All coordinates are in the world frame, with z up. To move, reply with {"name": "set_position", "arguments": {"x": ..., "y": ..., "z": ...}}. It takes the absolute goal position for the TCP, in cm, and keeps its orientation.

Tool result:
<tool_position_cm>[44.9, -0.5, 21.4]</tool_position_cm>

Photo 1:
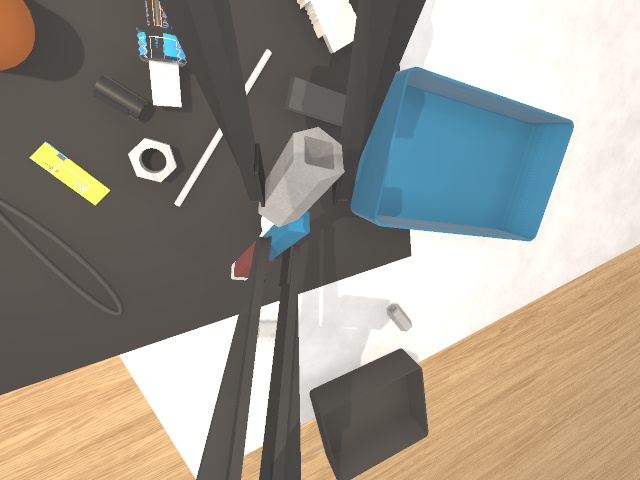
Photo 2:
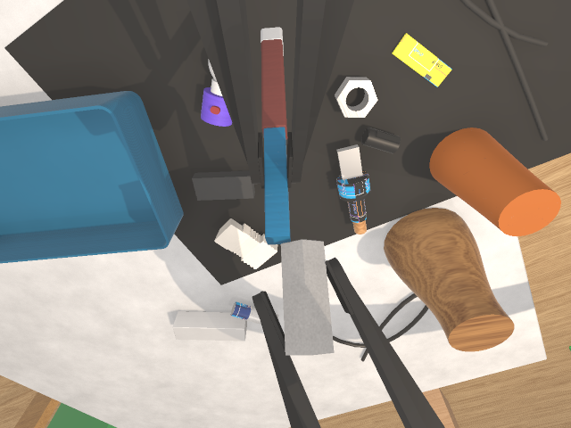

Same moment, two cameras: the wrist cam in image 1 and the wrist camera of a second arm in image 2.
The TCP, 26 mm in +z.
{"name": "set_position", "arguments": {"x": 44.9, "y": -0.5, "z": 24.0}}
